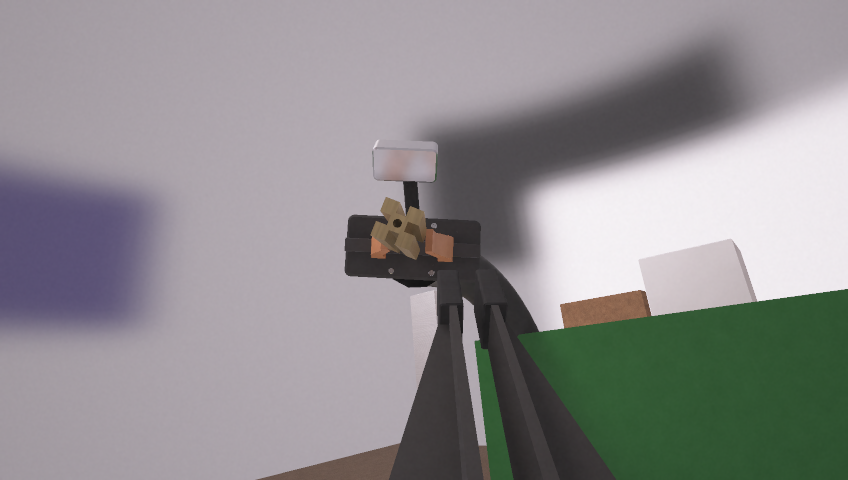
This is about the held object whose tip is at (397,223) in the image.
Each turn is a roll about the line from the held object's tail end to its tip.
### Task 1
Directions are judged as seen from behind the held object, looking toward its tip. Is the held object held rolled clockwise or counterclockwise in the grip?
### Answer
Counterclockwise

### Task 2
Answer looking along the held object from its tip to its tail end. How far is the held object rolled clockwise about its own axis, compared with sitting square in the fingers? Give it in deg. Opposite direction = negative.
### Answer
18
